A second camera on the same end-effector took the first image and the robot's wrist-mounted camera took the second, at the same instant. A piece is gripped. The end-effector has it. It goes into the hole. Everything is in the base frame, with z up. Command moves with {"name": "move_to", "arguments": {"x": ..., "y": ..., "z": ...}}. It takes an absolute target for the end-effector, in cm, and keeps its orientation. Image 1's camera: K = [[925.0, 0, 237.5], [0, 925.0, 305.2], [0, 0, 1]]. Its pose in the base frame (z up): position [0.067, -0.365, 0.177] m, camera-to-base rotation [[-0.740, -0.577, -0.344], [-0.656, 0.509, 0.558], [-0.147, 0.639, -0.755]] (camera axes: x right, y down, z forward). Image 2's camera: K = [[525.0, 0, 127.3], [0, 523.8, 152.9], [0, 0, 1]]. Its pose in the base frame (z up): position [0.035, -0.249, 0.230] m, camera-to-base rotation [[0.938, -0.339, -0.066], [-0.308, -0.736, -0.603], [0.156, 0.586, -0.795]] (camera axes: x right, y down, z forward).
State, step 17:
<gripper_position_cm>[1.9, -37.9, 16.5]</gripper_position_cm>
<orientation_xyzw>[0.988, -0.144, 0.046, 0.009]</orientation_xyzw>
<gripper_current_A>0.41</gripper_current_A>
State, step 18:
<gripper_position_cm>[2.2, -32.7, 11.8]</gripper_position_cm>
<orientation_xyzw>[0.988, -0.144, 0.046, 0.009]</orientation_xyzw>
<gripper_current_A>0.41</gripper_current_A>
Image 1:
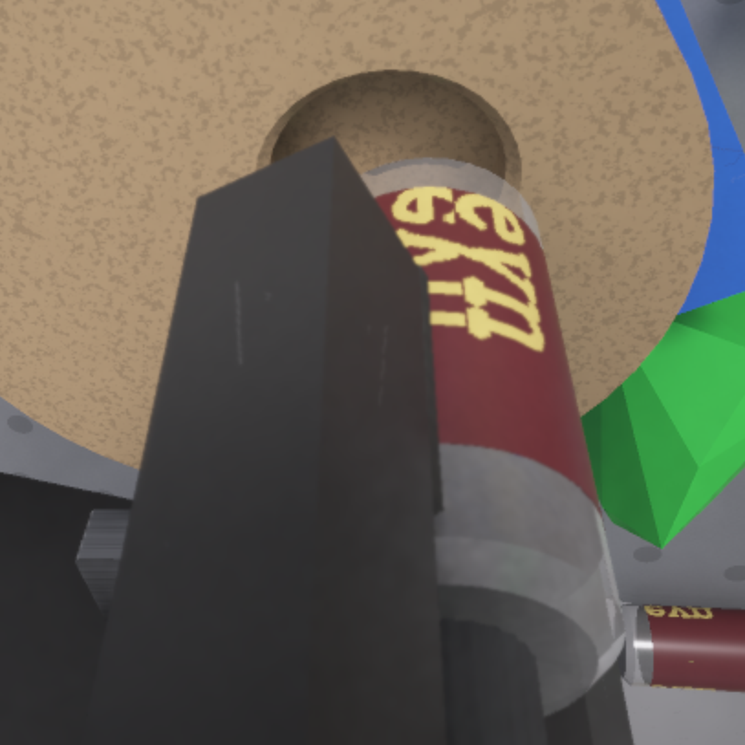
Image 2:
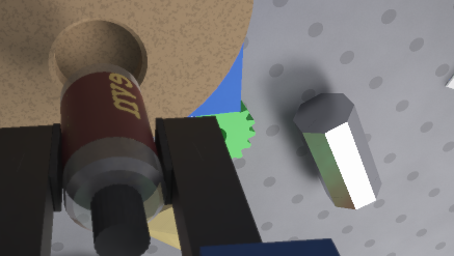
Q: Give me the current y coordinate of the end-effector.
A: -32.7
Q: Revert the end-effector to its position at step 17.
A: {"name": "move_to", "arguments": {"x": 1.9, "y": -37.9, "z": 16.5}}
